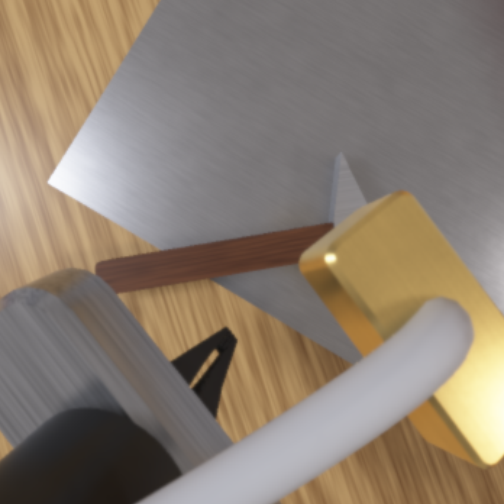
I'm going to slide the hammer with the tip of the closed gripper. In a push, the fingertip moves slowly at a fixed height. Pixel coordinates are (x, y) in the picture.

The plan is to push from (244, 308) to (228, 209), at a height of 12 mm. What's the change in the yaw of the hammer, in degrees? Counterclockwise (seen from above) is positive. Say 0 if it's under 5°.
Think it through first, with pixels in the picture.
In the picture, it goes mostly up.
The center of mass is at (340, 242).
The push's line passes left of the center of mass.
Pushing up, left of the center of mass, turns it clockwise.
Answer: -30
